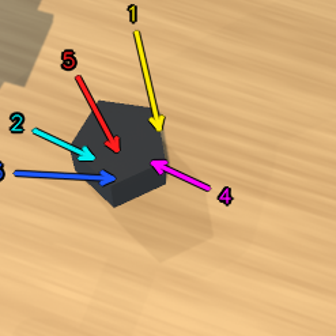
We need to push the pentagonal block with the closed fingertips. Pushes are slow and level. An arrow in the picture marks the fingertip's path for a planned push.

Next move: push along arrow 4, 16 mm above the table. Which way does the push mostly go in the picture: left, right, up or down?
left

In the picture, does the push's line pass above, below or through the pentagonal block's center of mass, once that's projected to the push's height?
Through it

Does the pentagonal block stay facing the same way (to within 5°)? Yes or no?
Yes
